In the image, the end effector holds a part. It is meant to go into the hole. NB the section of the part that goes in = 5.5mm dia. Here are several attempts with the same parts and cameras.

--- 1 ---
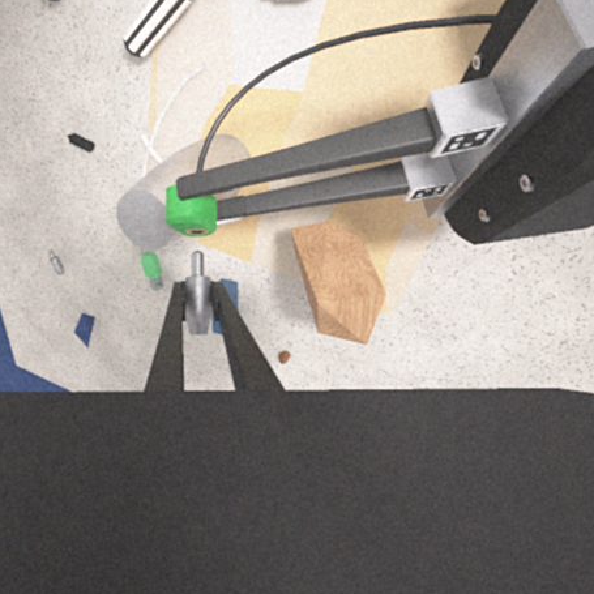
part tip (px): (197, 251)
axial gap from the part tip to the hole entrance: 8.8 mm

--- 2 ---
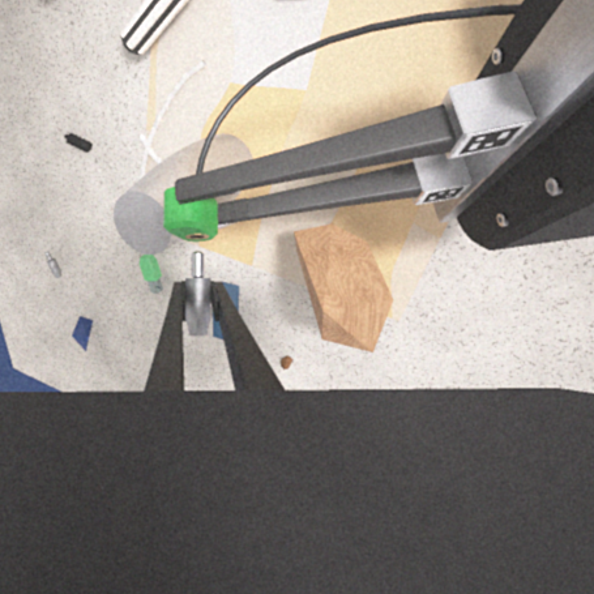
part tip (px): (197, 251)
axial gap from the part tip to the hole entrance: 5.0 mm

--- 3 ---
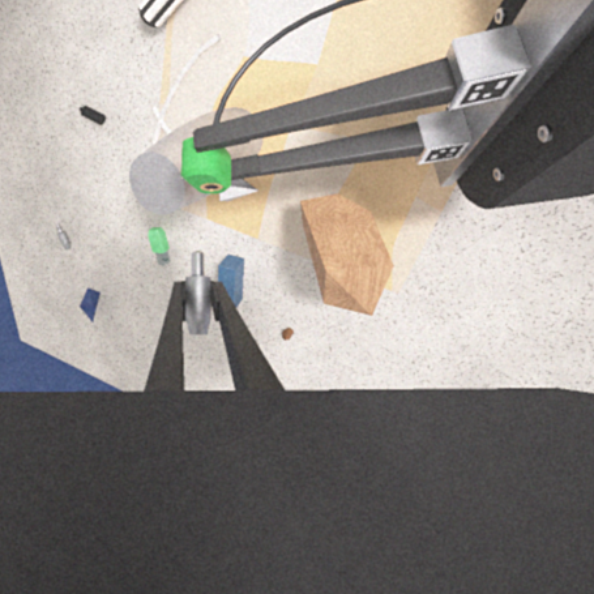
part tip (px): (197, 251)
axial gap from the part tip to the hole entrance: 28.3 mm

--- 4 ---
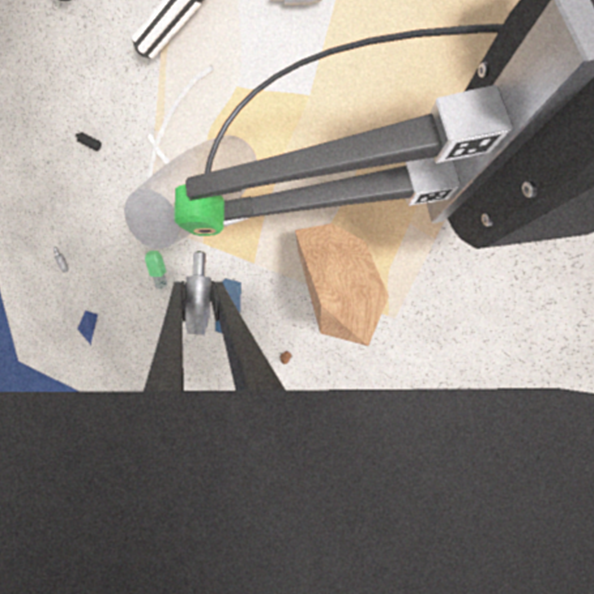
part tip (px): (199, 251)
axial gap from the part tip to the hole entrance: 10.0 mm

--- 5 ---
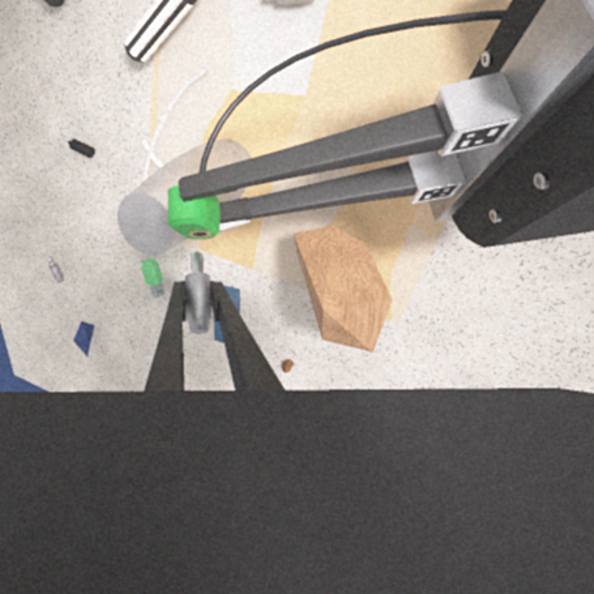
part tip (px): (196, 253)
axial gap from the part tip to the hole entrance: 6.5 mm

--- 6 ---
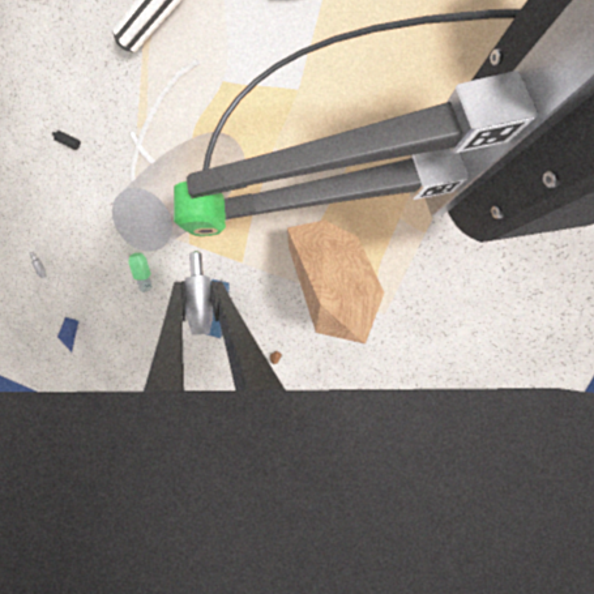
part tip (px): (195, 251)
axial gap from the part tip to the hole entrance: 7.0 mm

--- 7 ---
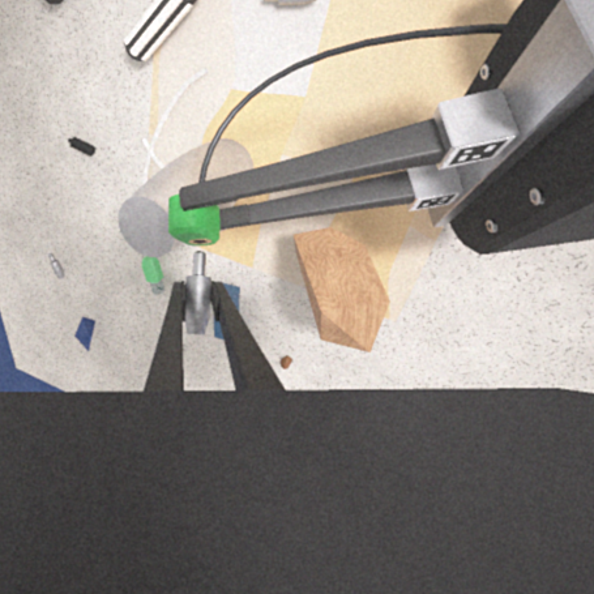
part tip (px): (200, 251)
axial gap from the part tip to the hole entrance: 4.2 mm

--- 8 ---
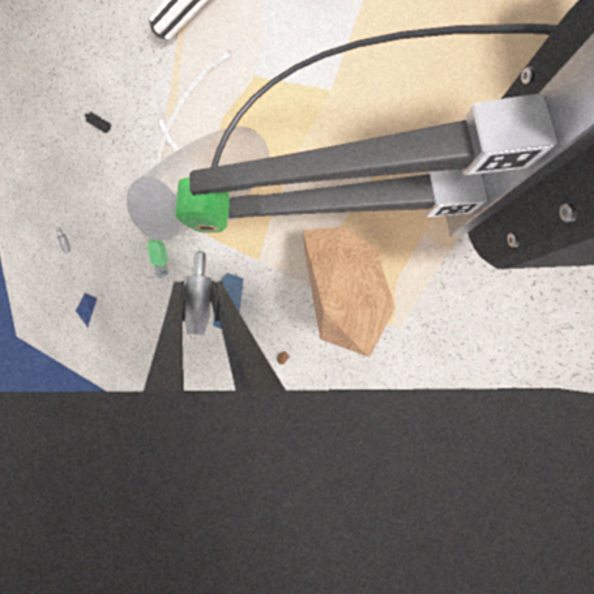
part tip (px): (200, 251)
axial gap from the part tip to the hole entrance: 9.1 mm
